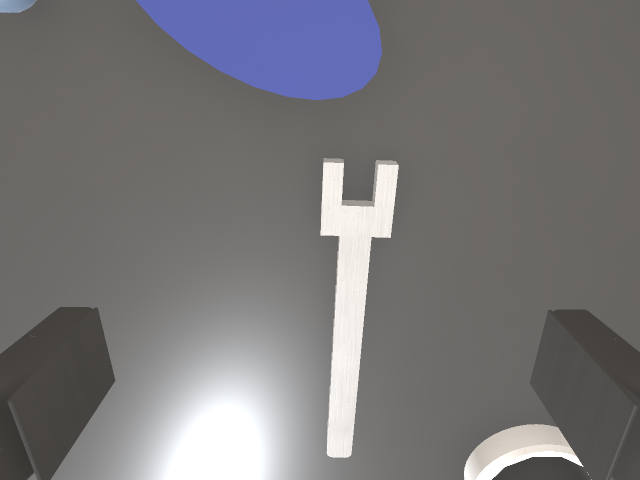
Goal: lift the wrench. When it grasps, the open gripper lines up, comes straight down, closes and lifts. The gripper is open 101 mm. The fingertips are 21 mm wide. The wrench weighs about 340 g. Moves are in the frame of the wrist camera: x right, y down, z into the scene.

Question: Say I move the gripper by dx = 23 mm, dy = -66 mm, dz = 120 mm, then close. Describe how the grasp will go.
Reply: It swings in the fingers, since they grip too far from its center of mass.

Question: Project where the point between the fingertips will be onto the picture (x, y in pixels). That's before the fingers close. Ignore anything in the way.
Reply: [364, 160]

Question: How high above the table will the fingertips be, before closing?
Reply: 5 mm
